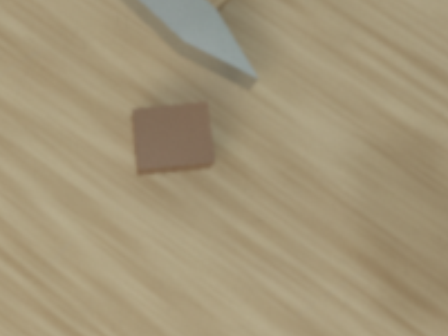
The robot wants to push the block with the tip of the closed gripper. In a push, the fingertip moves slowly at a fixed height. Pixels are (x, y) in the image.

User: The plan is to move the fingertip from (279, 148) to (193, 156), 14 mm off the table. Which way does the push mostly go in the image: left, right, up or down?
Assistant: left

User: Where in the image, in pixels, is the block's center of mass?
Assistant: (171, 139)

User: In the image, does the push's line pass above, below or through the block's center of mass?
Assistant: Below it

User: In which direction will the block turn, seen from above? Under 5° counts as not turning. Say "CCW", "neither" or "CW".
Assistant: CW
